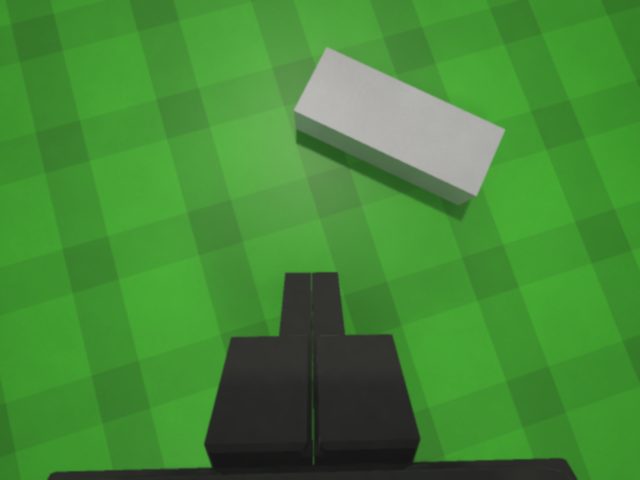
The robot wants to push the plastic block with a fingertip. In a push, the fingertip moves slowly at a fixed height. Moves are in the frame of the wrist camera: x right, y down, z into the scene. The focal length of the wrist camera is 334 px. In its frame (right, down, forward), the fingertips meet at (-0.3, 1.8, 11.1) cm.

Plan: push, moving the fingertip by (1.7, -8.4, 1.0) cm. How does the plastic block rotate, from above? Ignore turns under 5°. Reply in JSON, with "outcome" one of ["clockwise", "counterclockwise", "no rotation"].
{"outcome": "clockwise"}

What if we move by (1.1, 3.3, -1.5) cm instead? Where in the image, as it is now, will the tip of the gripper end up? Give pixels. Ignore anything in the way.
(350, 417)

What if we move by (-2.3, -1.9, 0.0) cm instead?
(242, 238)

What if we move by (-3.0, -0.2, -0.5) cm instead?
(216, 290)
